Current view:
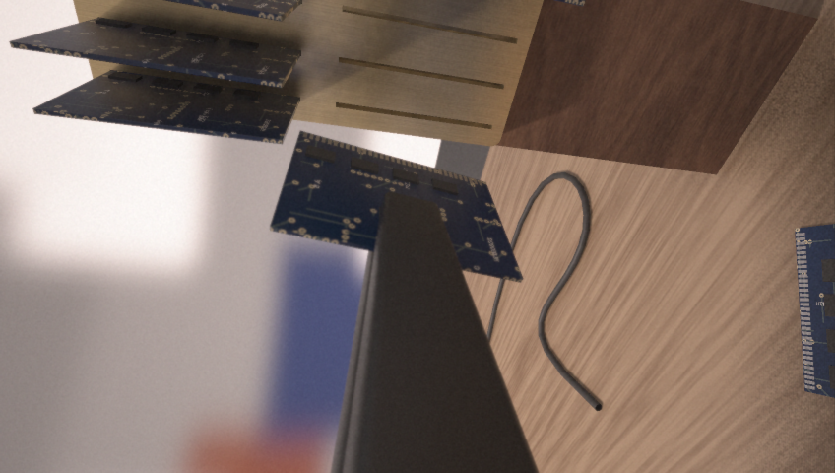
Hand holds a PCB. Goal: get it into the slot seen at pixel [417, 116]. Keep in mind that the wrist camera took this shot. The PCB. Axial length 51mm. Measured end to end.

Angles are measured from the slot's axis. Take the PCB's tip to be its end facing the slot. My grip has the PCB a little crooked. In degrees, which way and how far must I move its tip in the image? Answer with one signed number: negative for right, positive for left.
3°
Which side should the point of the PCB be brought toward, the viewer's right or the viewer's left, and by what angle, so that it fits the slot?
The viewer's left, 3°
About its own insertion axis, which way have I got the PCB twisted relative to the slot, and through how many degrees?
Clockwise, through 9 degrees.
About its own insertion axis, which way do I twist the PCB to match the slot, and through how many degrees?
Counterclockwise, through 9 degrees.
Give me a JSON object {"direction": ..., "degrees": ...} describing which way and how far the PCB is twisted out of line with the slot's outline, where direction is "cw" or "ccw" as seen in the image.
{"direction": "cw", "degrees": 9}
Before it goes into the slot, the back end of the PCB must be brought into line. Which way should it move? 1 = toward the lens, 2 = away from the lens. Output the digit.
1
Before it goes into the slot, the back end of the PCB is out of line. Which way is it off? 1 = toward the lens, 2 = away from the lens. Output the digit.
2
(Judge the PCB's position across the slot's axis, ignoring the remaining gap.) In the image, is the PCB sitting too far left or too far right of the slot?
Left
